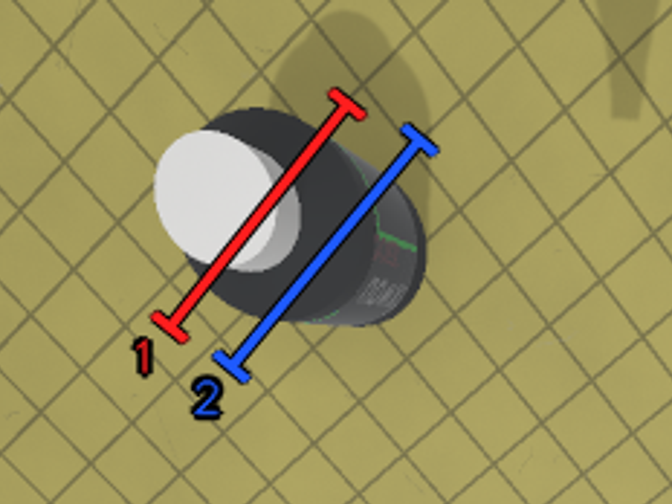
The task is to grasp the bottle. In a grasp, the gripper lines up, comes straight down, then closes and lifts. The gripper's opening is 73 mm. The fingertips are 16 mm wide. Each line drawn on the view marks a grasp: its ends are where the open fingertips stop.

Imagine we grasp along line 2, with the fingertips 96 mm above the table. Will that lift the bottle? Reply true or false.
false
